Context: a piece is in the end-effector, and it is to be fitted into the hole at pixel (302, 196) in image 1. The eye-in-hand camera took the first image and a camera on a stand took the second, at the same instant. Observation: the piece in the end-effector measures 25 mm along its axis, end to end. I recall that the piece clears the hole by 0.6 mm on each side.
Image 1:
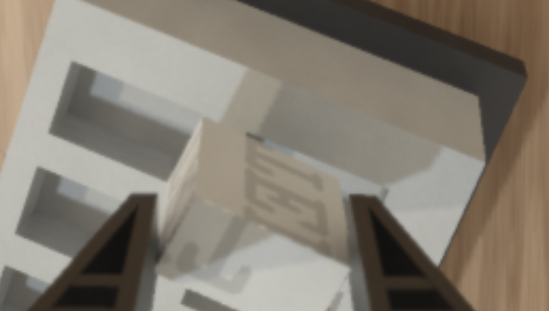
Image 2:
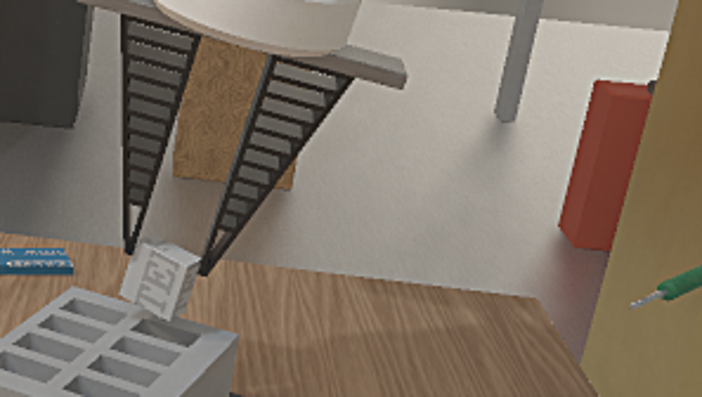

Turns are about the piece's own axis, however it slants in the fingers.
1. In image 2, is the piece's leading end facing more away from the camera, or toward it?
away
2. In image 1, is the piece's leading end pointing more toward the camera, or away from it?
away
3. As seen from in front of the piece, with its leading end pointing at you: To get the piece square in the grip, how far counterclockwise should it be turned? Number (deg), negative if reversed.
-26
